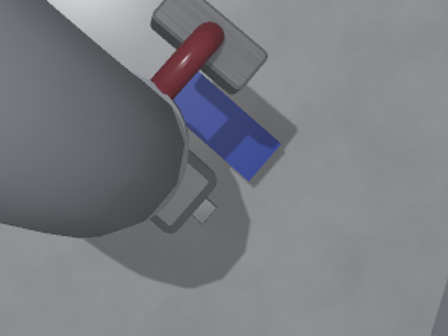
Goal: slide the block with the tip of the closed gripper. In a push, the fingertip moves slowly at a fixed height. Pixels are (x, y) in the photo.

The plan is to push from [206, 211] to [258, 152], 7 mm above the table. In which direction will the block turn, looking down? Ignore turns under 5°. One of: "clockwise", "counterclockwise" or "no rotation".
counterclockwise
